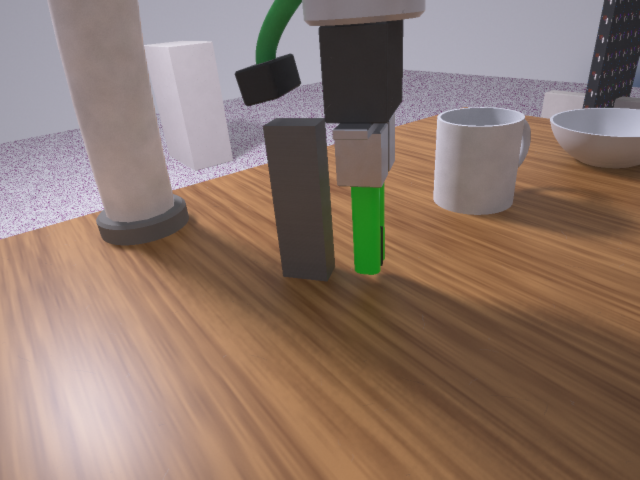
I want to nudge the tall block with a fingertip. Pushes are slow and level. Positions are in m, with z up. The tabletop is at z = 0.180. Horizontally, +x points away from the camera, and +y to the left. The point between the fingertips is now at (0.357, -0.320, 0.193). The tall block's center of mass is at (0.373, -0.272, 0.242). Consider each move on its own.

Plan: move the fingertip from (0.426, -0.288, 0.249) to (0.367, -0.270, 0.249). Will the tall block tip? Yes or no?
Yes

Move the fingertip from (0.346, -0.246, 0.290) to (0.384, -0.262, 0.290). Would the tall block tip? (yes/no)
yes

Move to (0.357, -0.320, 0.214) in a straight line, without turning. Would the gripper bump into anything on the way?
No.

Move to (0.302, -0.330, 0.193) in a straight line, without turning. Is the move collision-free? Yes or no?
Yes

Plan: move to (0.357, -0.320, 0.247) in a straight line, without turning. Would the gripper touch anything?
No
